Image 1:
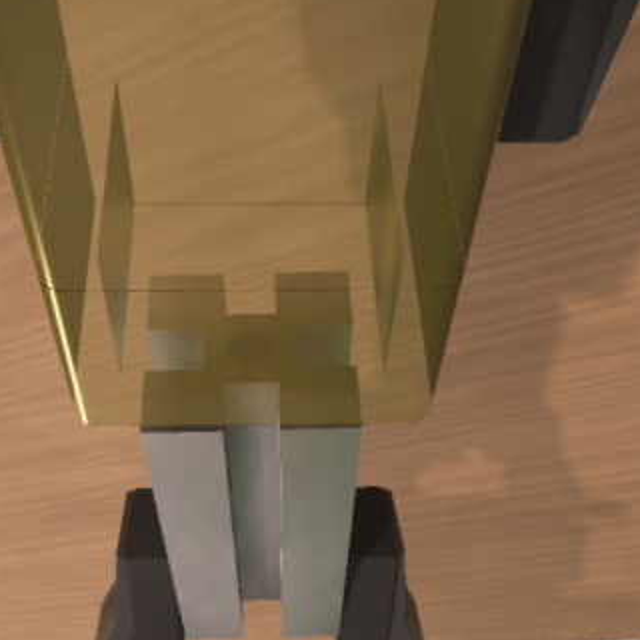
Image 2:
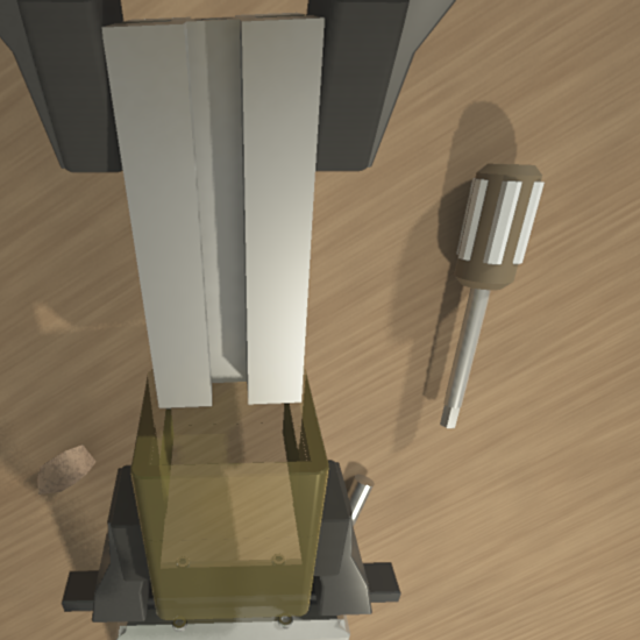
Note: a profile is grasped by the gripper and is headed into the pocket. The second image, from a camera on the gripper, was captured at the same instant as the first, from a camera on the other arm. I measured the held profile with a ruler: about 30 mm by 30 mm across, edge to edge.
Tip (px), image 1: (250, 347)
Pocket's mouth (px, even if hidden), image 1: (251, 296)
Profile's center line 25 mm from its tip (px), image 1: (255, 454)
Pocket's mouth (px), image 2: (228, 413)
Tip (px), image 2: (228, 366)
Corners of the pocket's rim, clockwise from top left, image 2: (168, 377), (285, 375), (300, 455), (158, 458)
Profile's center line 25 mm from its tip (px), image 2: (224, 262)
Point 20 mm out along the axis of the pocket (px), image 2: (226, 341)
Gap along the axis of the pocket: 12.0 mm
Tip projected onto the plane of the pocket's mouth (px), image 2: (229, 406)
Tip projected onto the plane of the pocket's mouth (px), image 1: (248, 282)
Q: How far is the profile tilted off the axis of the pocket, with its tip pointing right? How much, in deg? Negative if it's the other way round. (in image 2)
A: 1
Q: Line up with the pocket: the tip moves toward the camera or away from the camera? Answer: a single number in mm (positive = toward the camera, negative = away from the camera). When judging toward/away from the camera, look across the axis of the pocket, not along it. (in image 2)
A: 2.5
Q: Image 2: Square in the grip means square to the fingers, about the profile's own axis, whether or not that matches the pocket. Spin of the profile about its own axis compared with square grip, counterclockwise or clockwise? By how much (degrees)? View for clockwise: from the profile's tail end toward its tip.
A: 0°
